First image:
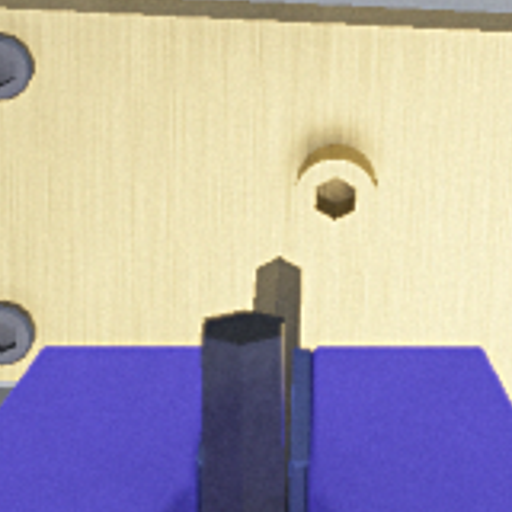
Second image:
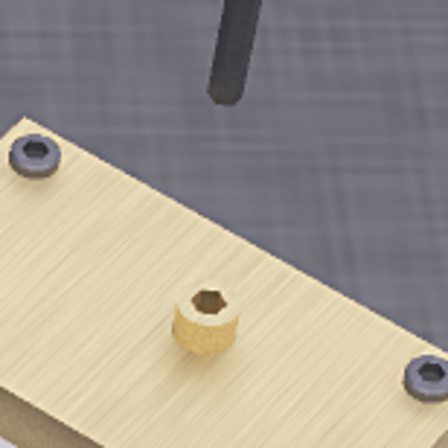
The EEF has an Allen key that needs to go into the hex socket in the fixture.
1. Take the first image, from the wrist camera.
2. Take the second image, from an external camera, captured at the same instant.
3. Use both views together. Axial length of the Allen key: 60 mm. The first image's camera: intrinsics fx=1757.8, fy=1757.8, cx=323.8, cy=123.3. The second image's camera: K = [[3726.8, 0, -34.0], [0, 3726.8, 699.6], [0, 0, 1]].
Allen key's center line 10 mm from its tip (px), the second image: (237, 30)
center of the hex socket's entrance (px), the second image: (208, 302)
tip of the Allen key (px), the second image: (224, 96)
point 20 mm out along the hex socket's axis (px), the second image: (228, 179)
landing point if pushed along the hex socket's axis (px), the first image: (297, 168)
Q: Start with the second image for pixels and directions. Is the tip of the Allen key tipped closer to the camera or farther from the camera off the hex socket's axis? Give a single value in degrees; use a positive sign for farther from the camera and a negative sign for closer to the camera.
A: 1
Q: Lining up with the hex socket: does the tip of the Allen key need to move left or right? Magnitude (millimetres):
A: right, 1.9 mm
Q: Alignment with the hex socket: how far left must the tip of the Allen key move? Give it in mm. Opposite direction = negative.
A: -1.9
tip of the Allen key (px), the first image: (279, 279)
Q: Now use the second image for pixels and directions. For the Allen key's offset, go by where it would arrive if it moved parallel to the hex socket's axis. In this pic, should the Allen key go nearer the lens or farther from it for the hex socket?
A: Nearer
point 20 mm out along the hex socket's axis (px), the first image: (328, 275)
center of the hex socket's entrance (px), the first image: (335, 198)
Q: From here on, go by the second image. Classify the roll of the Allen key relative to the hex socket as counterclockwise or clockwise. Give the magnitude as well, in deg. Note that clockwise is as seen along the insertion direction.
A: counterclockwise, 2 degrees
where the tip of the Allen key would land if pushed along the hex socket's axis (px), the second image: (196, 274)
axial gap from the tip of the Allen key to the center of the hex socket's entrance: 28.6 mm
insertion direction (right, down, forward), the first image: [0.04, -0.28, 0.96]
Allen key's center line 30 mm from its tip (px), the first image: (267, 456)
